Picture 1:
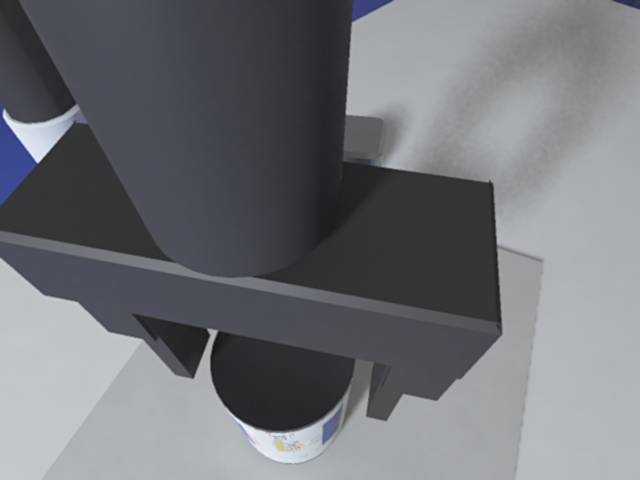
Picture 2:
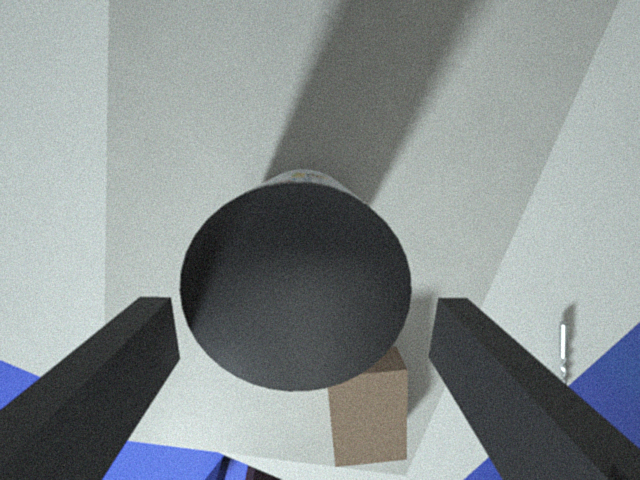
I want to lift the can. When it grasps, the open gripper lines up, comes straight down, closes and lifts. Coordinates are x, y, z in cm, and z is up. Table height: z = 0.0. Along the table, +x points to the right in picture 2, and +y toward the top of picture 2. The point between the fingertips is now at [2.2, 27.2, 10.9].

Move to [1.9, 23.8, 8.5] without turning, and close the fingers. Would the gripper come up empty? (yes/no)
yes

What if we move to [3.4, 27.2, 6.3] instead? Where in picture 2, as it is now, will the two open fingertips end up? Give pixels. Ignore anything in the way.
[245, 270] and [414, 271]

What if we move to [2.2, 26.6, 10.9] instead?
[181, 341] and [428, 340]
